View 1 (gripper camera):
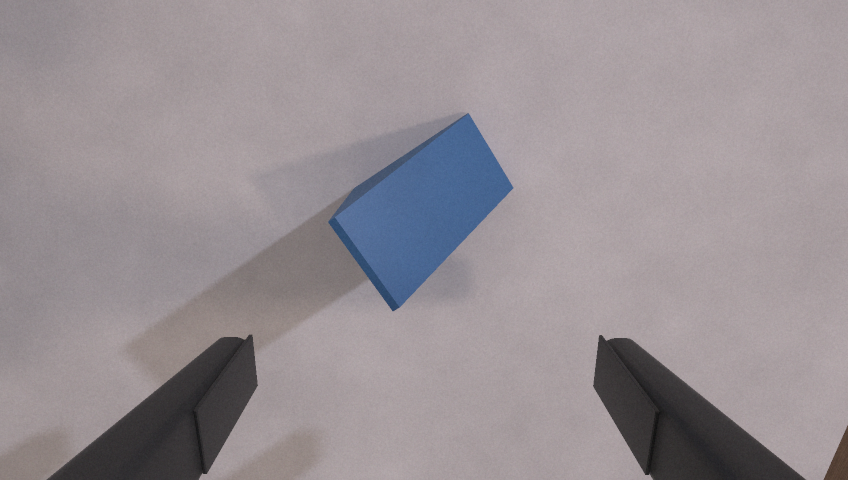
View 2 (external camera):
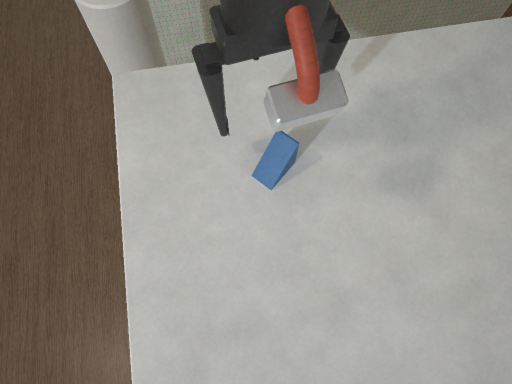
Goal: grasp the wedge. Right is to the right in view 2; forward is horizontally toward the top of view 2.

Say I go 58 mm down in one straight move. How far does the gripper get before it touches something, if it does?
About 48 mm
